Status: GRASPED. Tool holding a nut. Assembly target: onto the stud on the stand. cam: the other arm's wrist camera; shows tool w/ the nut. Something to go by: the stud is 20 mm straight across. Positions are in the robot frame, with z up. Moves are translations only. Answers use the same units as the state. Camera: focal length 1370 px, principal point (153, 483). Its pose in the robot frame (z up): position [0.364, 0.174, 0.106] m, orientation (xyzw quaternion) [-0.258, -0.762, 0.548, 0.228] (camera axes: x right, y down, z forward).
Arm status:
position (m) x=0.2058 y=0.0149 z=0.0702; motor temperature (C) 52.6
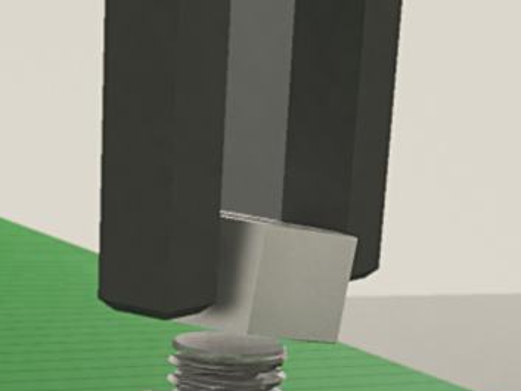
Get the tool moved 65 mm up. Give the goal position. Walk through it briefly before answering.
Now at x=0.2058 y=0.0149 z=0.0702
Move by x=0.0000 y=0.0000 z=0.0650
x: 0.2058 + 0.0000 = 0.2058
y: 0.0149 + 0.0000 = 0.0149
z: 0.0702 + 0.0650 = 0.1352
So: x=0.2058 y=0.0149 z=0.1352
